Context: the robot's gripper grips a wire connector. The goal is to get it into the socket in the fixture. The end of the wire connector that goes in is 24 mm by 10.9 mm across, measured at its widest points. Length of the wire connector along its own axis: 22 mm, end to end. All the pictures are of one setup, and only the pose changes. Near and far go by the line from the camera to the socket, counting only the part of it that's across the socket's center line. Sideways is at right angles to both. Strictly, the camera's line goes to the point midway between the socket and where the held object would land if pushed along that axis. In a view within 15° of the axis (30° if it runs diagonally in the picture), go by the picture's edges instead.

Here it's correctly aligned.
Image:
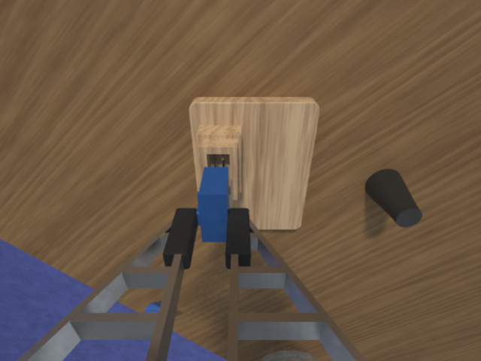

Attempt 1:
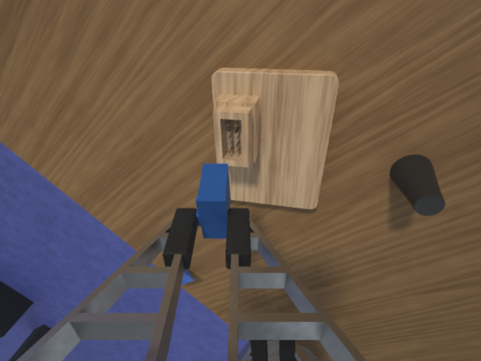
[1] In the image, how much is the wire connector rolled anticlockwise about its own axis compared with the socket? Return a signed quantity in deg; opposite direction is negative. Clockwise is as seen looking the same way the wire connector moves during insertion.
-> -1

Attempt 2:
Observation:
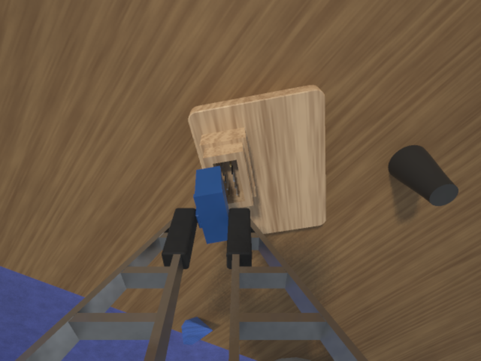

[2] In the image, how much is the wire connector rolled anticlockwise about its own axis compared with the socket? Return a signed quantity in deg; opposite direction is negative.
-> -2

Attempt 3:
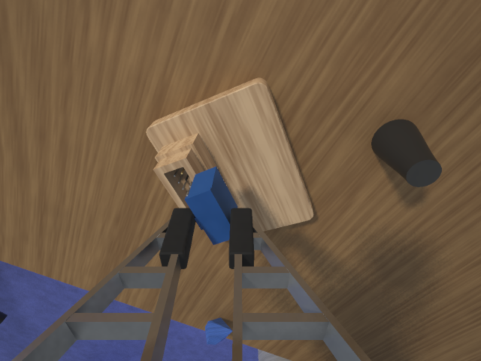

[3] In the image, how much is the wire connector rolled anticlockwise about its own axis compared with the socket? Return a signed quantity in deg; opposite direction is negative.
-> 1

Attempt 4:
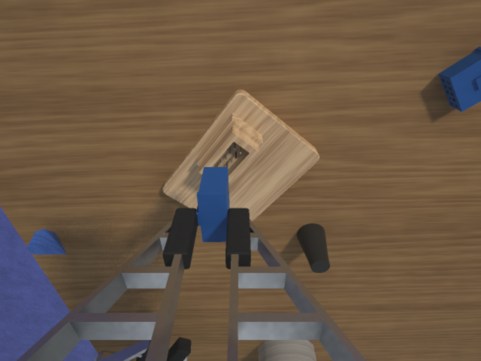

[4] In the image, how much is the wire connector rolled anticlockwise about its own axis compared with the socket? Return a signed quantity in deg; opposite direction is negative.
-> 39

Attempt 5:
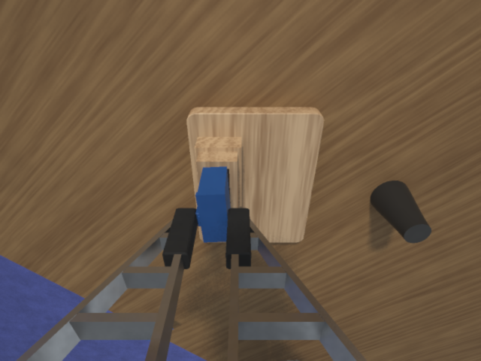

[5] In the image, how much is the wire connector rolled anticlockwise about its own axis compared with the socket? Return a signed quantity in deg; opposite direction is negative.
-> 3

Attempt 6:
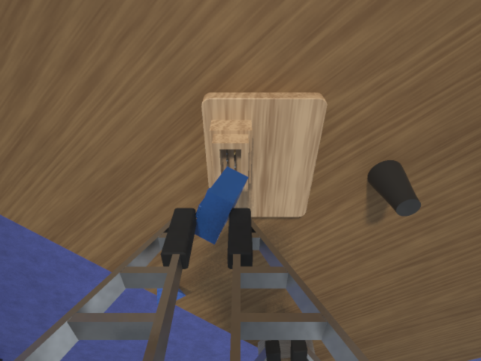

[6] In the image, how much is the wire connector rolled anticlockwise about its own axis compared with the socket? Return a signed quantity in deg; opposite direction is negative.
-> -20

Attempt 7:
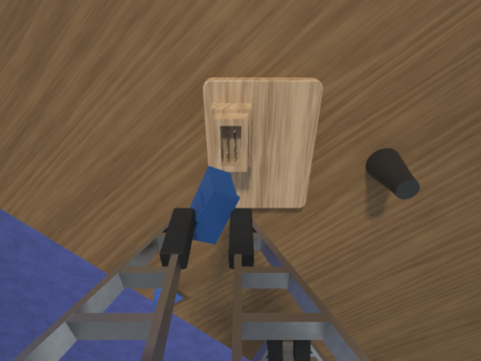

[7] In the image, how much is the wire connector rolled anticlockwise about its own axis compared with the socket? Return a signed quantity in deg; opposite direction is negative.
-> -25
